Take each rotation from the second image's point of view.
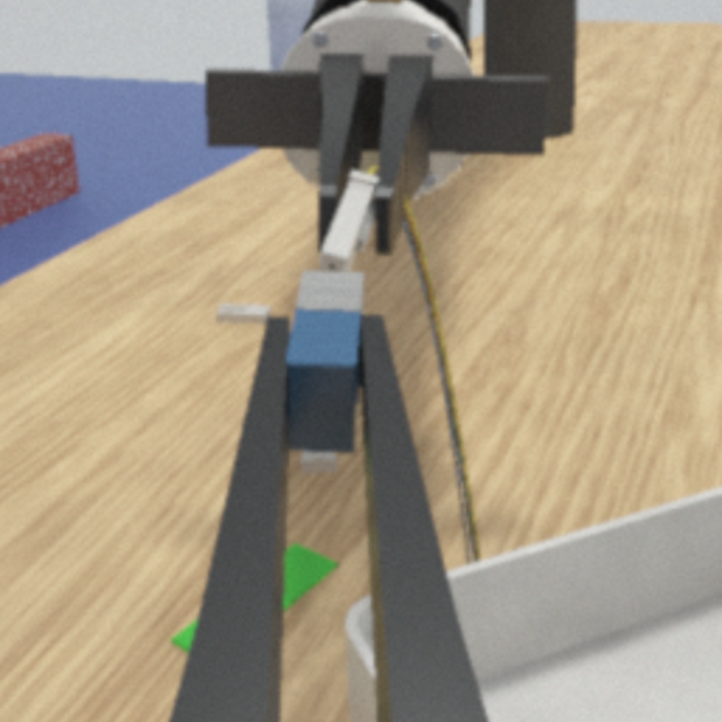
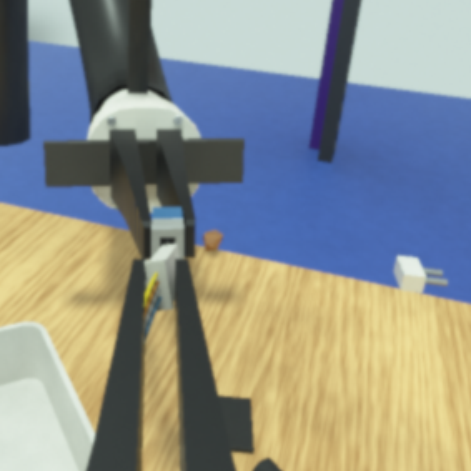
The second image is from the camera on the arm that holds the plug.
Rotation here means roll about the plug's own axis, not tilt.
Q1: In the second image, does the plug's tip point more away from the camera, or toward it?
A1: Away

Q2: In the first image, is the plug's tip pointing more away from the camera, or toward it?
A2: Toward

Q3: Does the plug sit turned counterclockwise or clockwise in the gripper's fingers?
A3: Counterclockwise
